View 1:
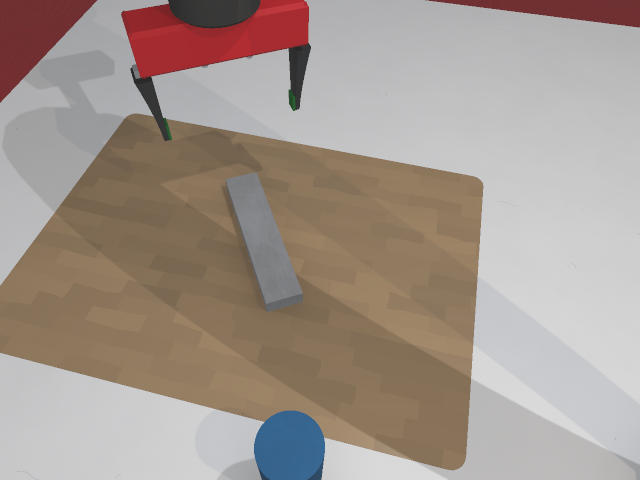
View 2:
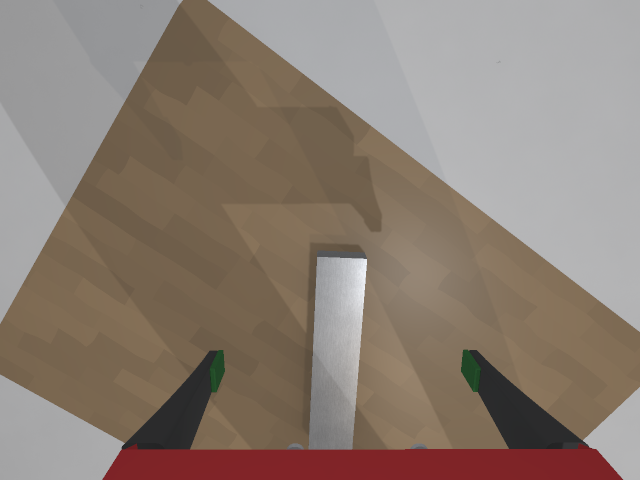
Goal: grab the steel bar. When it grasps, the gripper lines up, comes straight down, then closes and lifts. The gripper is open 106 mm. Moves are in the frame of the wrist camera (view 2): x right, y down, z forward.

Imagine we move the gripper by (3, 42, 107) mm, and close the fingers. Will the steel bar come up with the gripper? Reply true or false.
true

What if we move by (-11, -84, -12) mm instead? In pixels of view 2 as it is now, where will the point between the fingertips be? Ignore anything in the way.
(319, 167)

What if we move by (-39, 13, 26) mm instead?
(264, 370)

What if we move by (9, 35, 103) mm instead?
(347, 365)

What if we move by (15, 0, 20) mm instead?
(370, 347)

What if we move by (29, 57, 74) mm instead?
(382, 414)

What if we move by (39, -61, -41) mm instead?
(463, 217)
